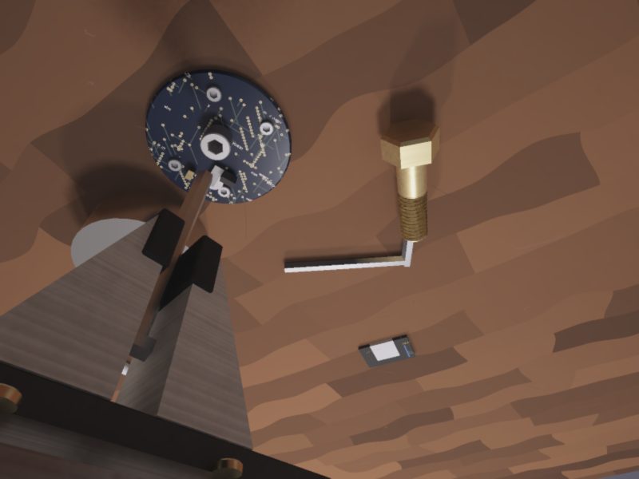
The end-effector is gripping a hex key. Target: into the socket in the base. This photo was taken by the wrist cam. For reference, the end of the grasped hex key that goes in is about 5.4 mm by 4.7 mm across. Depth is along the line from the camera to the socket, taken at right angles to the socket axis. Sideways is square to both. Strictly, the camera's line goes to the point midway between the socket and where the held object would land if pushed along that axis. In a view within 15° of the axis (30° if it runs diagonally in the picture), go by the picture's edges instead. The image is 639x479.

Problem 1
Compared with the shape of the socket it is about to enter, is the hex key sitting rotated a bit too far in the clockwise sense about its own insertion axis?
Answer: Yes
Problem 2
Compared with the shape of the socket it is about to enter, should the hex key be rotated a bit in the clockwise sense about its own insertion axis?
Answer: No
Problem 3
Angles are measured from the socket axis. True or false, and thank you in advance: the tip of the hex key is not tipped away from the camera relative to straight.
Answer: True
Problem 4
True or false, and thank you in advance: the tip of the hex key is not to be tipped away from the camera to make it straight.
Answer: False
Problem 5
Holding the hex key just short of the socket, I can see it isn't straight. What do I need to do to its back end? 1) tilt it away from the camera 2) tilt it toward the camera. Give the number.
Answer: 2
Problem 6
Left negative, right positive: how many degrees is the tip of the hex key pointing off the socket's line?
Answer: 2°
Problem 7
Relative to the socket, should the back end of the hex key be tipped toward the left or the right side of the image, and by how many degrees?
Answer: Toward the right side, 2 degrees
